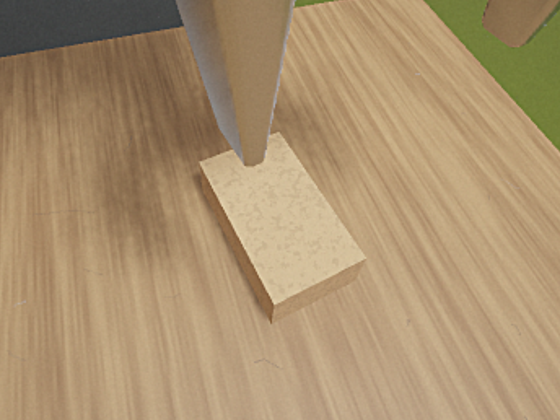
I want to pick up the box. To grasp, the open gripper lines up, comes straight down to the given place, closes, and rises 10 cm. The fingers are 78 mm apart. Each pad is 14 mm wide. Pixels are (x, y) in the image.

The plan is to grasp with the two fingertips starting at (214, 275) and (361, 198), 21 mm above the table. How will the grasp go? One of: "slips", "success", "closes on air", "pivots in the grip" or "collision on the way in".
success
